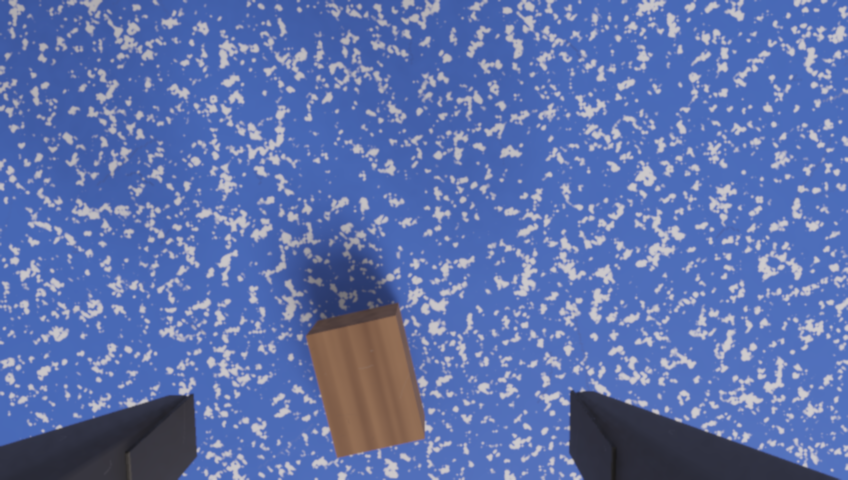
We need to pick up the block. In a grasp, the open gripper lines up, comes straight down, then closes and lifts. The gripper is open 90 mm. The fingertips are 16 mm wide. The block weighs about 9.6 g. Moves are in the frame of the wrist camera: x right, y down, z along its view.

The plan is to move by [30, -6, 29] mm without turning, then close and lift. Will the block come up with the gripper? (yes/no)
no
